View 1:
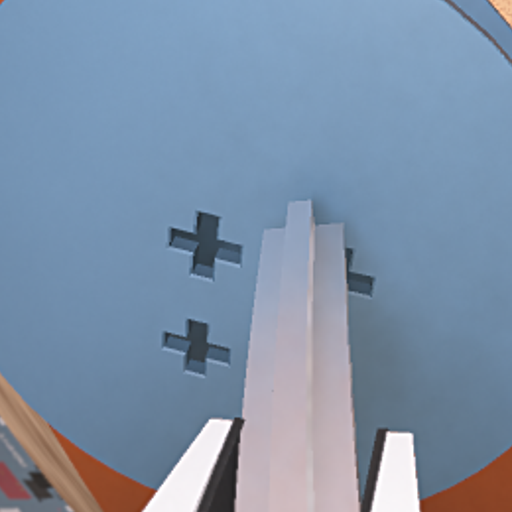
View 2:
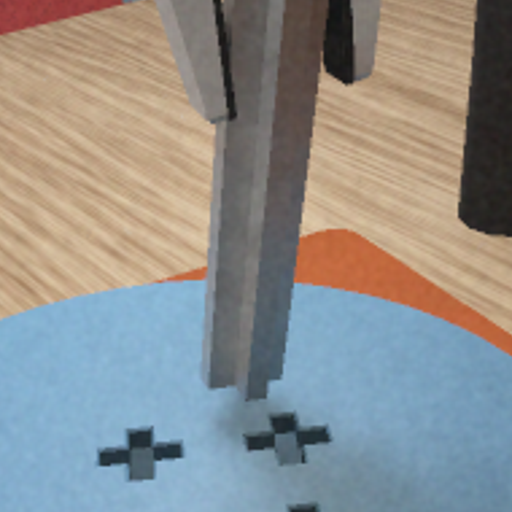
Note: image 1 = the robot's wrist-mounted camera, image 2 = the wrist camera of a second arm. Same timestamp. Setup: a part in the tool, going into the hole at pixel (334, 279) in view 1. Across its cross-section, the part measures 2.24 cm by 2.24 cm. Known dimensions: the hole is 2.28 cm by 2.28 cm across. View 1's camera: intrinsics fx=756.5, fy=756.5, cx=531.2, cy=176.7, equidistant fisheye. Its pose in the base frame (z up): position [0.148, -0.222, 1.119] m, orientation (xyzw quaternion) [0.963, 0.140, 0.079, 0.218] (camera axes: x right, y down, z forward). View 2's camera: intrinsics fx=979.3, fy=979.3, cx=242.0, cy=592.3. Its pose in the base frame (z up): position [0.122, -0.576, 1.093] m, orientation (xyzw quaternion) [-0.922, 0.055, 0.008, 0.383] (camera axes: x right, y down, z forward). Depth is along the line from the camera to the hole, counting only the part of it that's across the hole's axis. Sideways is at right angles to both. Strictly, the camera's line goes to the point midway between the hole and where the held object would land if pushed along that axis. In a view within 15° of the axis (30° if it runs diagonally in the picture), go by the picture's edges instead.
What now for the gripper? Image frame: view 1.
Tilt the part's tail end 8 degrees left, pivoting on its tip. Twist it 16 degrees clockwise, as seen from its tail end. Move the part 11.7 mm right and 17.6 mm to the far side. Then guide it straight in.

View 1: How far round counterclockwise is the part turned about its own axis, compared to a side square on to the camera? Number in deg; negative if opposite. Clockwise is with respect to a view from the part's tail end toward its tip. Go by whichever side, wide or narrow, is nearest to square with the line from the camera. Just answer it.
10
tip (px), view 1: (304, 236)
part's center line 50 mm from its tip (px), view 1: (300, 353)
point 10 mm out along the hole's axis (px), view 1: (330, 298)
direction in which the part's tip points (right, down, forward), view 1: [-0.23, -0.46, 0.86]
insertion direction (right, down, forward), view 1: [-0.09, -0.44, 0.89]
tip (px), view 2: (241, 378)
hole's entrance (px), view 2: (287, 437)
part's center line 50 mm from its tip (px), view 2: (257, 203)
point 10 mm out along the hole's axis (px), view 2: (286, 407)
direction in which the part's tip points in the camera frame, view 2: [-0.08, 0.72, 0.69]
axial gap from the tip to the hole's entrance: 8.8 mm
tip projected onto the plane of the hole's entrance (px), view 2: (243, 404)
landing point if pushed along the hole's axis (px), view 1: (309, 220)
